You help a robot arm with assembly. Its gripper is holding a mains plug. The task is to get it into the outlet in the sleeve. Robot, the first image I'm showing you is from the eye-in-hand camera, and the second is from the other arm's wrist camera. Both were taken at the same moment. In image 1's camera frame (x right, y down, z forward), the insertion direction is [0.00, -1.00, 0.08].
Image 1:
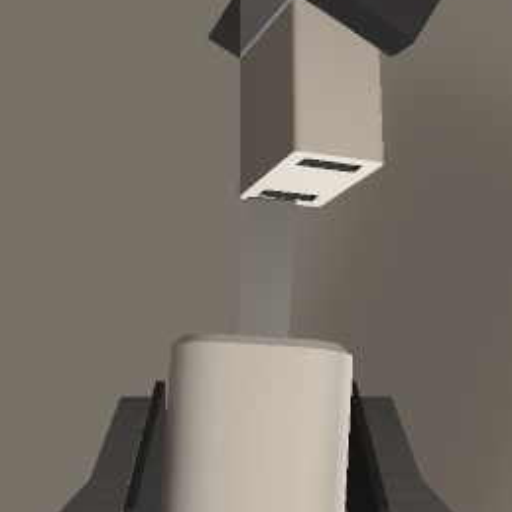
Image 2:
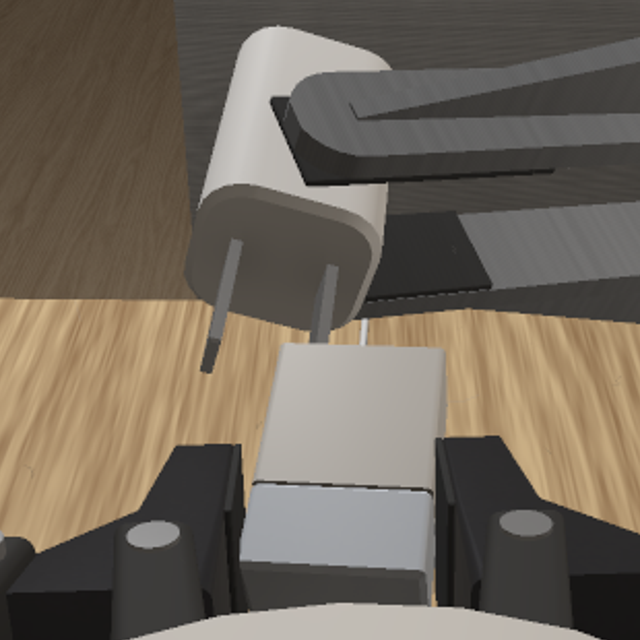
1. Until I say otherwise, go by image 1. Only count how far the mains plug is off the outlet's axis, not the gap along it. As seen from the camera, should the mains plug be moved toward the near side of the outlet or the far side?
near

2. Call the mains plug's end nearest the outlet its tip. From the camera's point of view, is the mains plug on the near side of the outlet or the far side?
The far side.

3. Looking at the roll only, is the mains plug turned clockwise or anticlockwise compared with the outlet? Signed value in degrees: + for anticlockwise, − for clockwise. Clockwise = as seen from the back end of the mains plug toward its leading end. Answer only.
20.3

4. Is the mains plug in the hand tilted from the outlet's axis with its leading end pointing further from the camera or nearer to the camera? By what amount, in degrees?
nearer, 1.0°

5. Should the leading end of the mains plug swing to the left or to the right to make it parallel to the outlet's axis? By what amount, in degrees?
left, 3.5°

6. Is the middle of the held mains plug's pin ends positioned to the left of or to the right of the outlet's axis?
left

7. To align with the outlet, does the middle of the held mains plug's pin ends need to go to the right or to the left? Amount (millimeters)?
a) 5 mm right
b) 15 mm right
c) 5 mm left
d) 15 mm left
a
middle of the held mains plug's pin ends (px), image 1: (270, 211)
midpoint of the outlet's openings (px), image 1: (308, 181)
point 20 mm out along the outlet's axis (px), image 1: (309, 342)
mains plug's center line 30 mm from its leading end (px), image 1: (257, 437)
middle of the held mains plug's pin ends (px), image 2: (261, 371)
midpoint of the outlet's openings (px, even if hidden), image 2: (365, 377)
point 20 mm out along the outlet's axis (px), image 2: (382, 259)
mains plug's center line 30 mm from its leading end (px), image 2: (290, 211)
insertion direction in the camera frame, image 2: [-0.11, 0.76, -0.64]
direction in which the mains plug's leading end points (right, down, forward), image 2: [-0.07, 0.73, -0.68]
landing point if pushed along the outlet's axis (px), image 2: (261, 373)
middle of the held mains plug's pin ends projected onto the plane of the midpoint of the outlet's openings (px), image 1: (270, 208)

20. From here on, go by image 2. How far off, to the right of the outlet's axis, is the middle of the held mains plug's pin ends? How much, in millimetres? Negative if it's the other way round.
-12
